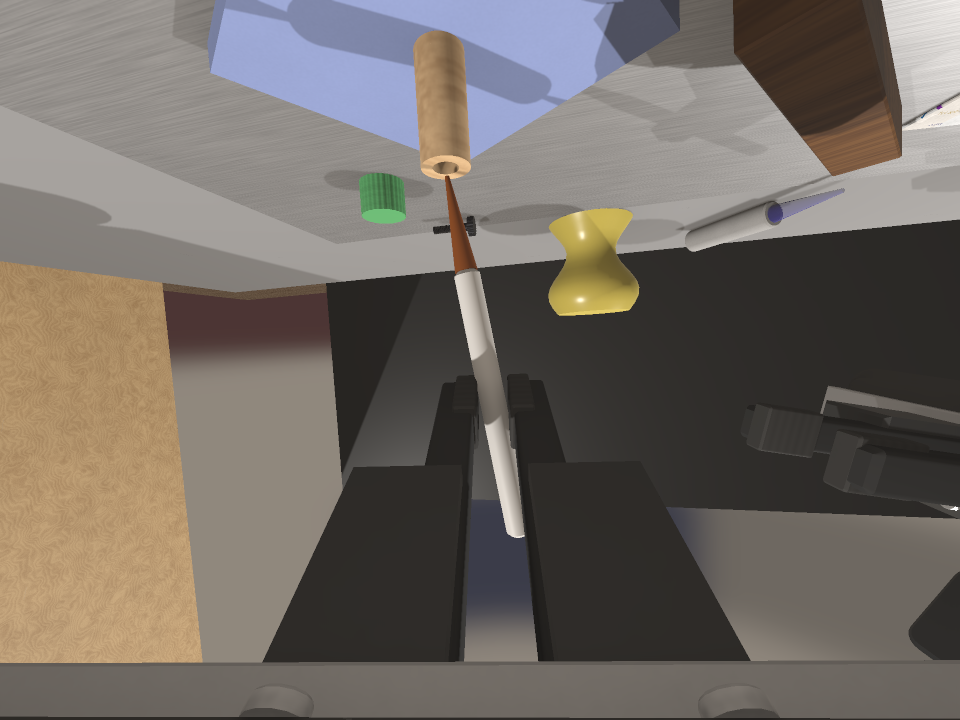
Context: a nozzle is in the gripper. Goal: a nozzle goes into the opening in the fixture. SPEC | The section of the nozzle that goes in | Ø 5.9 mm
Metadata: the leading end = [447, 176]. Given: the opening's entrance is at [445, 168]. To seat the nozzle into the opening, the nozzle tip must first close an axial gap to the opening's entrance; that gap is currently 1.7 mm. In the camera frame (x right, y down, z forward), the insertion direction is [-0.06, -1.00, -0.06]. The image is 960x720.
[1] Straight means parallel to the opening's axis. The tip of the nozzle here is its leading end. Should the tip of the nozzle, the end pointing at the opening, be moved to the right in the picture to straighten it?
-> Yes
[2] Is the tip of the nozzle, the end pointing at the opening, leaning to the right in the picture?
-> No
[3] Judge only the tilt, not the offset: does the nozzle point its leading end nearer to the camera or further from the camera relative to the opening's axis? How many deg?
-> 1 deg further
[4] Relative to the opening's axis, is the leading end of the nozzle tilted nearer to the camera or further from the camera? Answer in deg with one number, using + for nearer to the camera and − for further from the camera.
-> -1
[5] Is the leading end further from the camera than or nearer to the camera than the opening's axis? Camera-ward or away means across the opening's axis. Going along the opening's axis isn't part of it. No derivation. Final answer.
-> further
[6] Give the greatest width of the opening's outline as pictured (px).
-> 27
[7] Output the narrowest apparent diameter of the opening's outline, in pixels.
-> 13
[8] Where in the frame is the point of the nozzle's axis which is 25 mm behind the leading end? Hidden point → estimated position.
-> [467, 274]
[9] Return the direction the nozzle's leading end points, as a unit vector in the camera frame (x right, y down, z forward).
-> [-0.20, -0.98, -0.04]
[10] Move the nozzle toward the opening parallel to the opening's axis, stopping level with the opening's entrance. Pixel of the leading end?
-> [446, 169]
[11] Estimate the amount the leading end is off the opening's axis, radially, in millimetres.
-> 0.9
